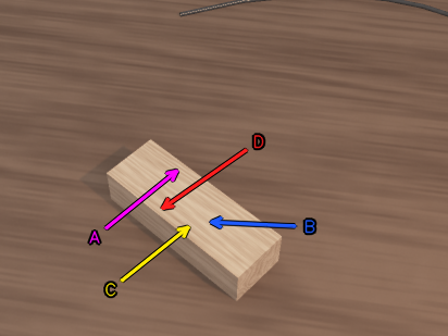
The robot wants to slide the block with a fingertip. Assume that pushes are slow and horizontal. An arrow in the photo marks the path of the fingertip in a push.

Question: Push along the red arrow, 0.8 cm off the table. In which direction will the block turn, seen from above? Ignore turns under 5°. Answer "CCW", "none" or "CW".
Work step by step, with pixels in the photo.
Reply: The push goes from [245, 150] to [163, 207].
In the photo, it goes mostly left.
The center of mass is at [191, 216].
The push's line passes above the center of mass.
Pushing left, above the center of mass, turns it counterclockwise.
Answer: CCW
